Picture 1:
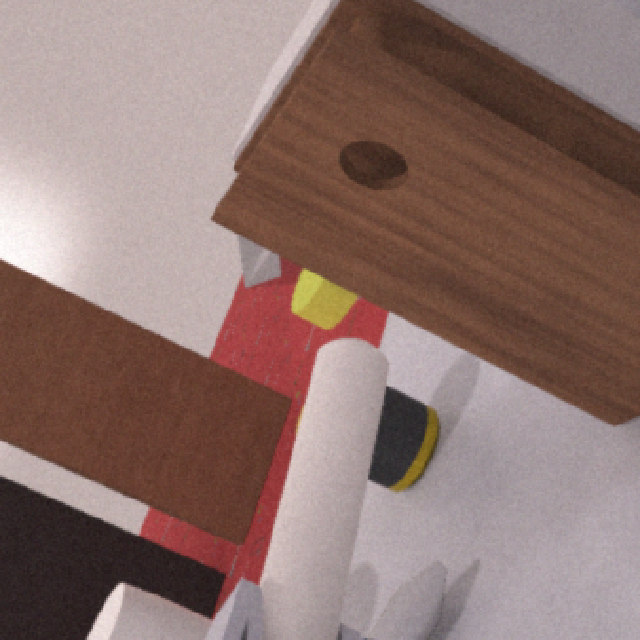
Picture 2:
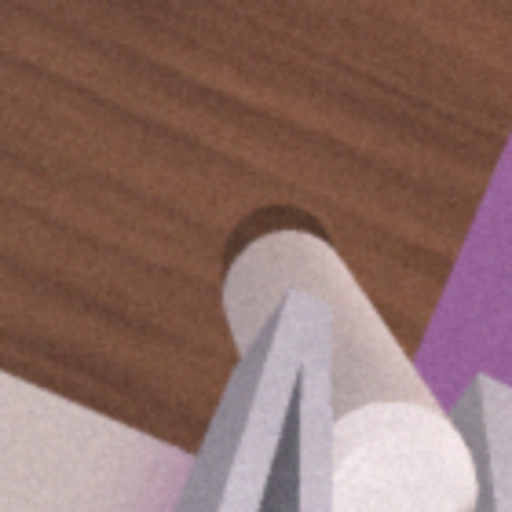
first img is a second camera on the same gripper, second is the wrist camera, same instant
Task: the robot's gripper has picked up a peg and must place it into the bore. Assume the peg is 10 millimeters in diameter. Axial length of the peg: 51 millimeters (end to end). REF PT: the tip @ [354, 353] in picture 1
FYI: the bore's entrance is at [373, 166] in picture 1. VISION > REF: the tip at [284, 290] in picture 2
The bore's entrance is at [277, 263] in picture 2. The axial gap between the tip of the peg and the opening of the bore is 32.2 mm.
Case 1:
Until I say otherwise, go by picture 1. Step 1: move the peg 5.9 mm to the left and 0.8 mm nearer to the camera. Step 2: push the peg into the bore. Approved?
Not yet. Swing the peg's tail end 4° to the left and 6° further from the camera, pivoting on its tip. Then make that move, and push it straight in.
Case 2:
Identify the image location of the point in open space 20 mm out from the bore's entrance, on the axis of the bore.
[338, 267]
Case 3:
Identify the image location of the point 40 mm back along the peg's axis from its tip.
[292, 633]
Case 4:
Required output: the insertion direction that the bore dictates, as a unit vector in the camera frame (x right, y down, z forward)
[0.28, -0.80, 0.53]
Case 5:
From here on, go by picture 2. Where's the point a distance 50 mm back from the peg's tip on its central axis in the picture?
[387, 495]
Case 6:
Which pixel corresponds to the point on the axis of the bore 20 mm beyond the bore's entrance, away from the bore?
[322, 290]
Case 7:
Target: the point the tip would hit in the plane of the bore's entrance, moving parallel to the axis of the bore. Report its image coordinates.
[219, 246]
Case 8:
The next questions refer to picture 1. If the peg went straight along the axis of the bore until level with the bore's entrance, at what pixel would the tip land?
[408, 180]
